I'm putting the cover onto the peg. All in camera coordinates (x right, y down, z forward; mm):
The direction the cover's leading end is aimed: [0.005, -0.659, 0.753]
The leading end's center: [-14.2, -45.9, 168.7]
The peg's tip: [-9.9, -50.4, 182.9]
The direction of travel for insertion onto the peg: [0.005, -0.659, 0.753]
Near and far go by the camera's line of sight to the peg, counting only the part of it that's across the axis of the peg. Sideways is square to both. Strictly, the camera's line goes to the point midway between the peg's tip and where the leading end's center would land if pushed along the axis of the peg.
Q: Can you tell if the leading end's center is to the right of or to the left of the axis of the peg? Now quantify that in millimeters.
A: Left, 5.2 mm
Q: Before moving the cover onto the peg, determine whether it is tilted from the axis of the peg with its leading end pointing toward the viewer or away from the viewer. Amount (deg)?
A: 0 degrees
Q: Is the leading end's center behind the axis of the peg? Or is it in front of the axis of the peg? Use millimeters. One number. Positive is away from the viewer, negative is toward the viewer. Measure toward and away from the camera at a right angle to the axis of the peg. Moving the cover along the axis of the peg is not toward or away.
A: -5.2
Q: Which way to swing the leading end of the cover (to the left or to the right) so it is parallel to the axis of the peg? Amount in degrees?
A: 0 degrees
